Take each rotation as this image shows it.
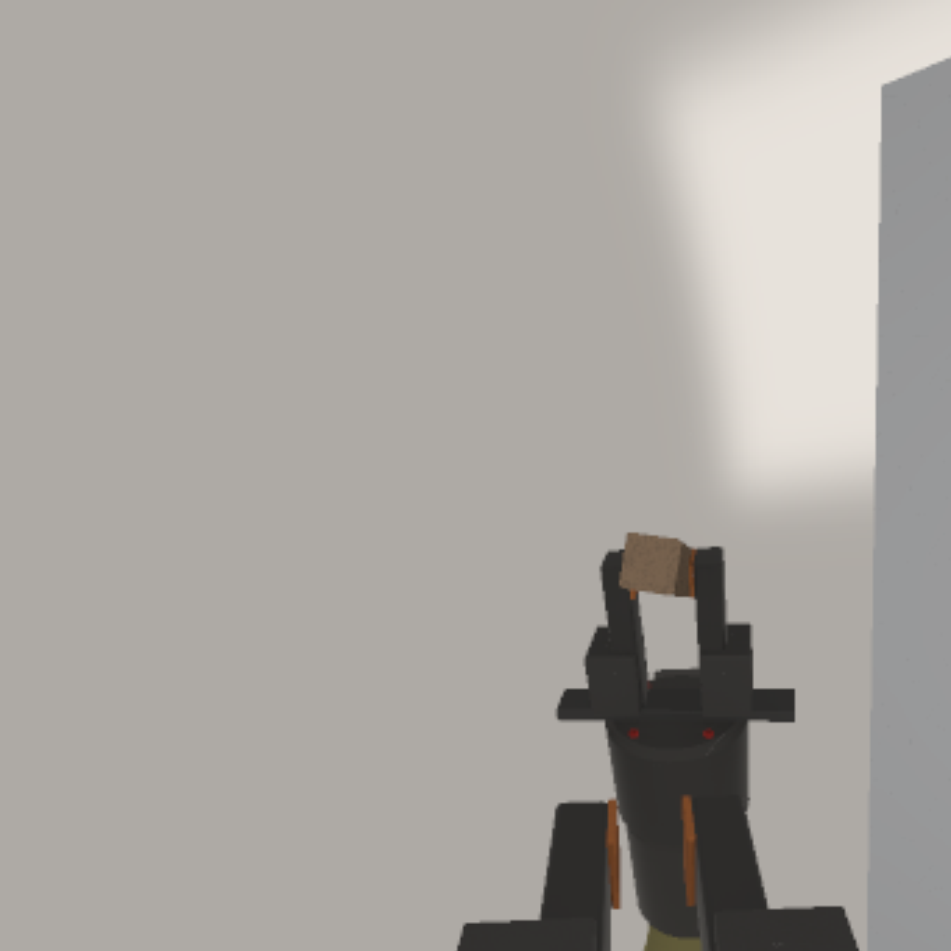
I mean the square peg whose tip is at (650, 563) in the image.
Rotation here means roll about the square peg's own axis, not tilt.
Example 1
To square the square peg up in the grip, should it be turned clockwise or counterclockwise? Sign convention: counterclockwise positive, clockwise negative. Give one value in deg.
10
